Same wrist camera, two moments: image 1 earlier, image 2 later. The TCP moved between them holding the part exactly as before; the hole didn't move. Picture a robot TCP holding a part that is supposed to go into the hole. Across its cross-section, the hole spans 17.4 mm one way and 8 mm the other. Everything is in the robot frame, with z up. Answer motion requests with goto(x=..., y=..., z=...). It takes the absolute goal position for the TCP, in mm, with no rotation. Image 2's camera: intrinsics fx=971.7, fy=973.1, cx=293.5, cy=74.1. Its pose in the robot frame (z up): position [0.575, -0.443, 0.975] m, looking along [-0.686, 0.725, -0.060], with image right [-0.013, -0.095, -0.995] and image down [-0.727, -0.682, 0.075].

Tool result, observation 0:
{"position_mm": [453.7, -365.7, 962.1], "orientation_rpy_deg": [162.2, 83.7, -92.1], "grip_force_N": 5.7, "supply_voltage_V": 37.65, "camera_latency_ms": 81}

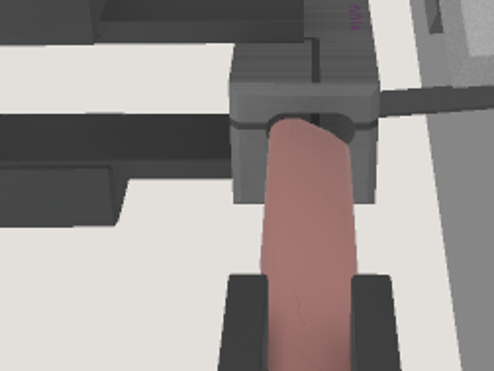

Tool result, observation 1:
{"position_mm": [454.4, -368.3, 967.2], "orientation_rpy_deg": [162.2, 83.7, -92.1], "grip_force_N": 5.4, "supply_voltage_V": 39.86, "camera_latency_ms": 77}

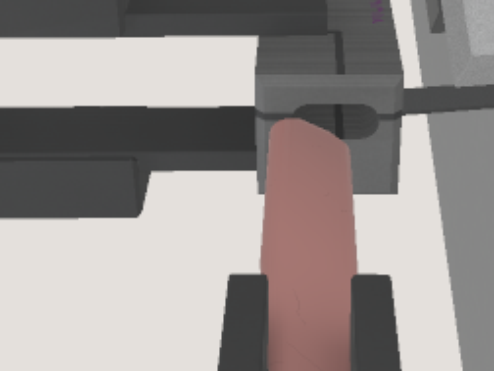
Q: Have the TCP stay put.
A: goto(x=454.4, y=-368.3, z=967.2)

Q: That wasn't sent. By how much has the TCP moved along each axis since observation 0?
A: [0.7, -2.6, 5.1]

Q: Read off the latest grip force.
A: 5.4 N
